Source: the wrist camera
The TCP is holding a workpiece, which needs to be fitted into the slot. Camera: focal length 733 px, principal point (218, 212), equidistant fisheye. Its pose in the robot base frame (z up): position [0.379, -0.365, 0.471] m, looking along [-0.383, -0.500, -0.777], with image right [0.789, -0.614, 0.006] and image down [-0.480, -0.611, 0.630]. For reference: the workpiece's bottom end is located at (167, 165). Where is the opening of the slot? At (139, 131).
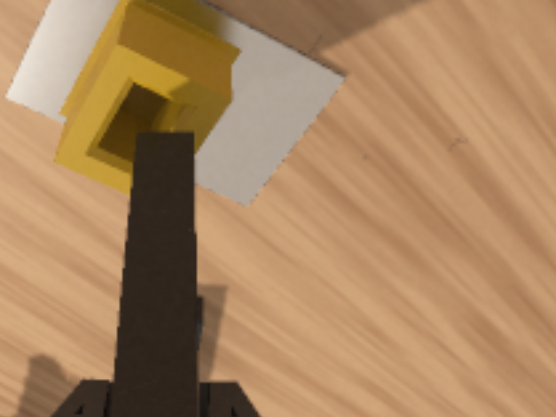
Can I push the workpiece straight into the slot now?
Not yet. Turn the workpiece 30° clockwise, as seen from its tail end. Move the workpiece 7 mm left and 3 mm towards the camera. Then slide it straight in.
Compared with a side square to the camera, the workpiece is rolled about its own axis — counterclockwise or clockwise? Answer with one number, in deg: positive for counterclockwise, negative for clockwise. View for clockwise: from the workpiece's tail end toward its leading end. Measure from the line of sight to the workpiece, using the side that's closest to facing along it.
4
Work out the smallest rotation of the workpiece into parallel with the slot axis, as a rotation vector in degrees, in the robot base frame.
[-1, -1, 0]
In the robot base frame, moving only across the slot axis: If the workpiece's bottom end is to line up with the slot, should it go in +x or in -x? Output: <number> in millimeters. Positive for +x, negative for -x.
-3
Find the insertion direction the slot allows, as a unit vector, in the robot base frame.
[0.00, 0.00, -1.00]
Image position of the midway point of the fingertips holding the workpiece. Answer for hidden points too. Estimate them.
(160, 393)
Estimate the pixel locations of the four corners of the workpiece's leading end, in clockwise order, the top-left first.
(140, 133), (190, 132), (192, 196), (145, 197)
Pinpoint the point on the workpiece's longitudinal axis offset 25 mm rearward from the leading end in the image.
(164, 240)
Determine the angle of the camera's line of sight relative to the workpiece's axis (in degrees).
36°
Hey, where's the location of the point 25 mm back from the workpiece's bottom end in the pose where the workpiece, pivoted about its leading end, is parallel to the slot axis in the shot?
(161, 239)
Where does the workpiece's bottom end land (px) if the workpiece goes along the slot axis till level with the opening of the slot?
(169, 144)
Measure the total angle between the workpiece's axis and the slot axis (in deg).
2°
